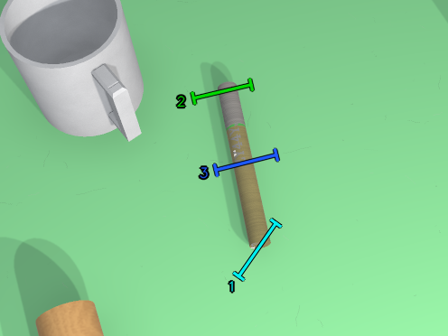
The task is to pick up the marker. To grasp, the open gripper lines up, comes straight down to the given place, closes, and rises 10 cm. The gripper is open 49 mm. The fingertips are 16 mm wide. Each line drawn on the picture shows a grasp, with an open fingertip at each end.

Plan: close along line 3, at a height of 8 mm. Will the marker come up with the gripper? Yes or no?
Yes
